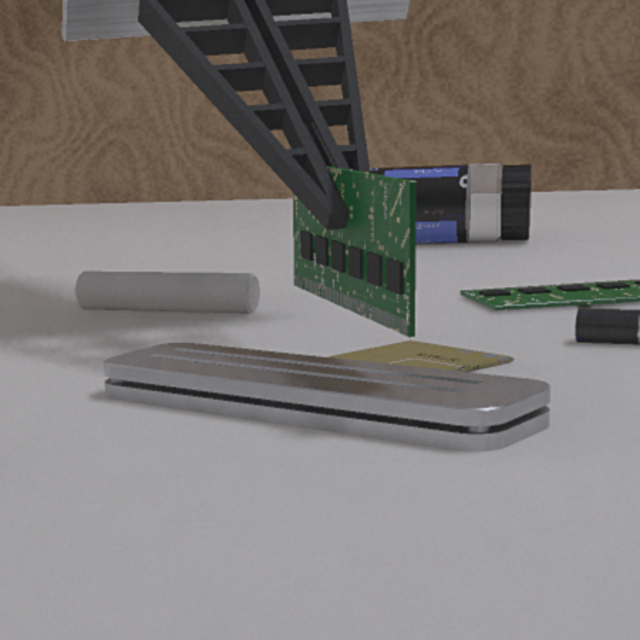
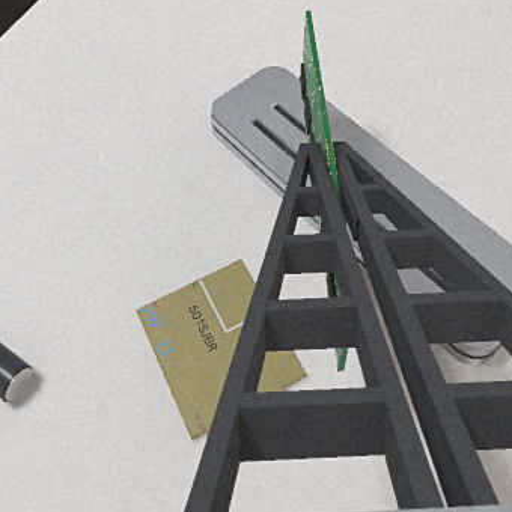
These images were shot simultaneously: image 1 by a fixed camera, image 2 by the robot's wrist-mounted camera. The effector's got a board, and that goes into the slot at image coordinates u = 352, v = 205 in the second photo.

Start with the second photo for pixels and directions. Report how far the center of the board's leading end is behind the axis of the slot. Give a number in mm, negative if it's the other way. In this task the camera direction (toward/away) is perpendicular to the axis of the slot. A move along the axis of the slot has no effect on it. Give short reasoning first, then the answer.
The second photo: leading end at [318, 209], slot at [352, 205]
The first photo: leading end at [347, 308], slot at [314, 364]
Let g be the gap along the axis, d the offset away from the second photo's camera, and s the offset to the right in the second photo
s ≈ -9.8 mm
In the second photo it looks -3.2 mm out along the axis: 0.56 g + 0.83 d + 0.03 s = -3.2
In the first photo it looks 14.9 mm out along the axis: 0.98 g - 0.2 d - 0.01 s = 14.9
Solving: g = 12.6 mm, d = -12.0 mm
Final answer: -12.0
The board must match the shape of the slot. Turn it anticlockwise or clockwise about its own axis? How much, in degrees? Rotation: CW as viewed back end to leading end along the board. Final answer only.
Anticlockwise, 39°
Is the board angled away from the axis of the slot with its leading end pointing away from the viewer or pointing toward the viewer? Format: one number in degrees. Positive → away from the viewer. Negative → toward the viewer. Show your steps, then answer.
Leading end at [318, 209]
30 mm back along its center line: [325, 147]
If it were straight, that would be at [325, 147]
The difference has a component of 0.0 px away from the viewer
At about 3.0 px/mm, that's 0.0 / 3.0 = 0.0 mm
Its back end leans asin(0.0 / 30) = 0° that way
Final answer: 0
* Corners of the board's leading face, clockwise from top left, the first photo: [296, 287], [301, 286], [411, 335], [405, 336]
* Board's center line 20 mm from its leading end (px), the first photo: [347, 235]
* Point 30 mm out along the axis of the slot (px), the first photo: [312, 252]
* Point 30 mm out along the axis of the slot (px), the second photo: [361, 146]
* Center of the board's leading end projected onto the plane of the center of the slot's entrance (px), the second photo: [316, 232]
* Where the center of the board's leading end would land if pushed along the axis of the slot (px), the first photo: [348, 354]
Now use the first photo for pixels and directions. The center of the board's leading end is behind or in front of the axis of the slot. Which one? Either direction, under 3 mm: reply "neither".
Behind
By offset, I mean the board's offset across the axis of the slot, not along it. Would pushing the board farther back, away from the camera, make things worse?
Yes
